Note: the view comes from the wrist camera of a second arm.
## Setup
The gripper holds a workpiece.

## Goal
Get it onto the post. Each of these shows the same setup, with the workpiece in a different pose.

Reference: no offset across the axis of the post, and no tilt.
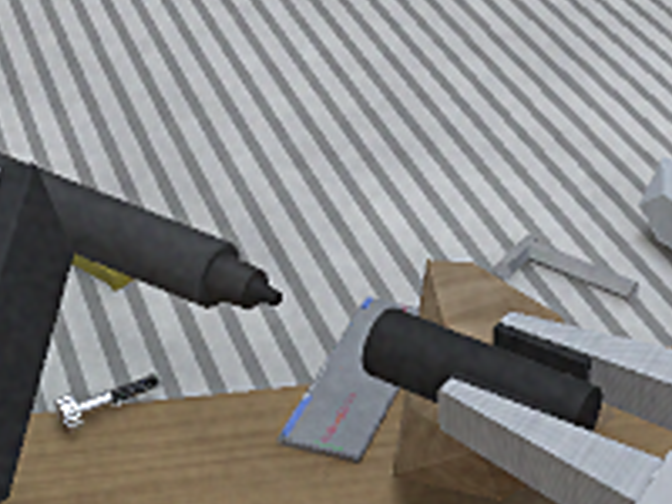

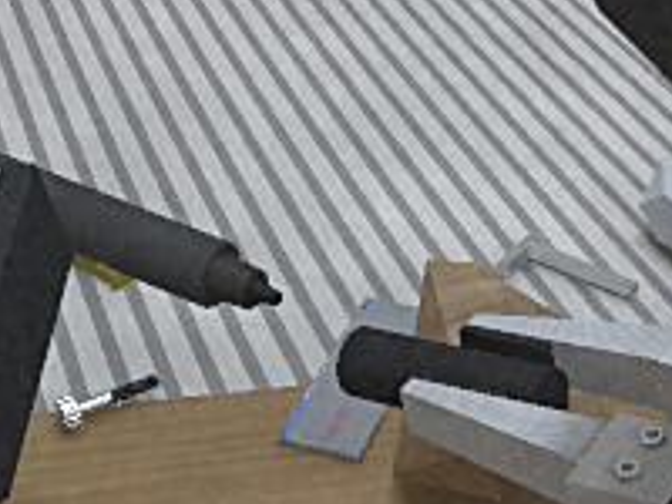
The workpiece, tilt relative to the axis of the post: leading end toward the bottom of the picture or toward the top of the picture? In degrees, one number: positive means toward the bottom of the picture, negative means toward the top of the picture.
7
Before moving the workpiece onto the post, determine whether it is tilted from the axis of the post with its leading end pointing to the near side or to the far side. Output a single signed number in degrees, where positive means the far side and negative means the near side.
11
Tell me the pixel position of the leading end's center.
(358, 360)
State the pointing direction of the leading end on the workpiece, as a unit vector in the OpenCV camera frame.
[-0.85, -0.12, 0.51]

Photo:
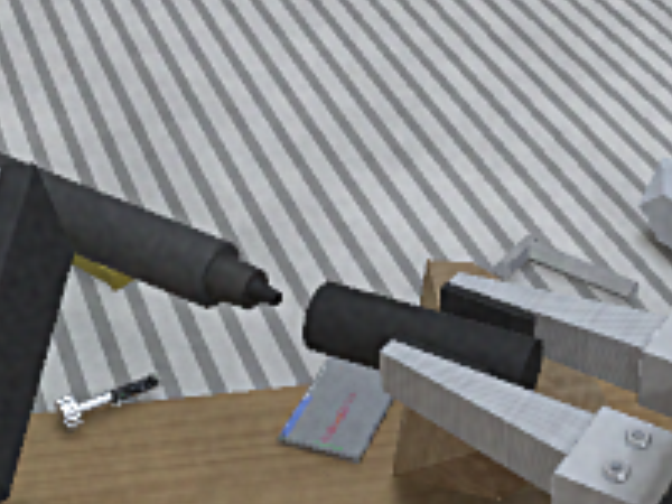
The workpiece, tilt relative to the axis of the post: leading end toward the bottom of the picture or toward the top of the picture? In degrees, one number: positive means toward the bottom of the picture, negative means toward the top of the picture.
6
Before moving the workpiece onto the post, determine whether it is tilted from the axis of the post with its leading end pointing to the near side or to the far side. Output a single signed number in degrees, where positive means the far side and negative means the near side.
-5
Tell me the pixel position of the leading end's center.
(318, 315)
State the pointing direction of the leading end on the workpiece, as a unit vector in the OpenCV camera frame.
[-0.94, -0.23, 0.26]
